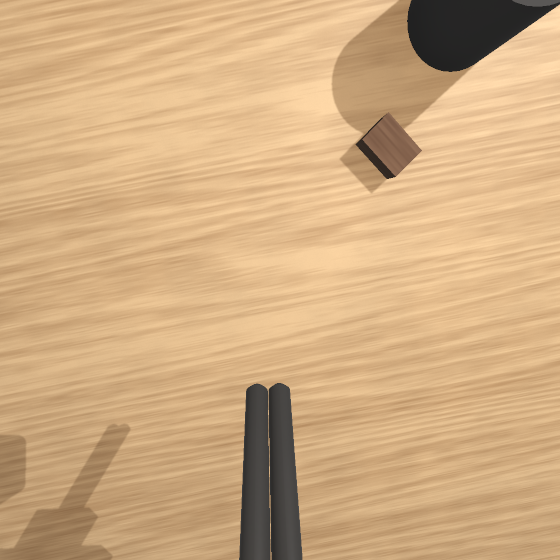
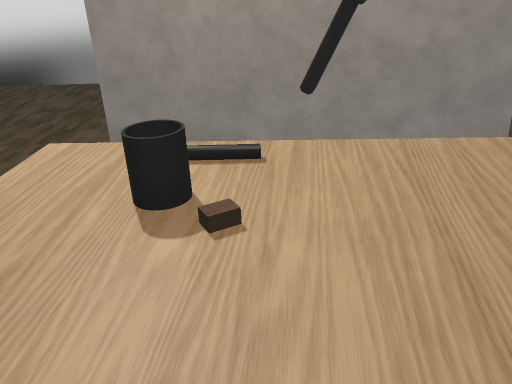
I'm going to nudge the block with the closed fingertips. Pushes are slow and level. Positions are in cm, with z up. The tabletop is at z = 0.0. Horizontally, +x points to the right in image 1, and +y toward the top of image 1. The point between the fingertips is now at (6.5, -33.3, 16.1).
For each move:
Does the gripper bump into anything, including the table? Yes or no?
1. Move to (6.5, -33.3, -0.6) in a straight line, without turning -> Yes
